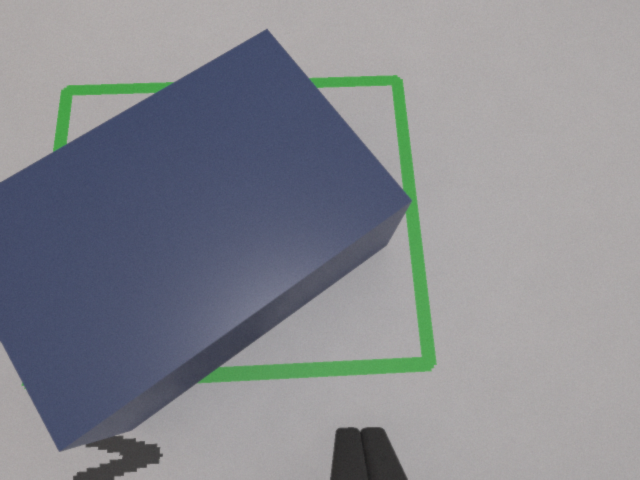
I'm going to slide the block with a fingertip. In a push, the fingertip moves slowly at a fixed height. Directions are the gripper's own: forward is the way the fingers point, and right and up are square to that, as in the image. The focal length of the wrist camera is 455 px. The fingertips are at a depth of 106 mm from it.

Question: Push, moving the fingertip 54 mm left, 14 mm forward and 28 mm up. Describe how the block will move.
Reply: It slides, and turns clockwise by about 30° (seen from above).

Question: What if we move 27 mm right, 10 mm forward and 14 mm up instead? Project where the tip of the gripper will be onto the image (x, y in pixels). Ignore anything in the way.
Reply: (465, 367)
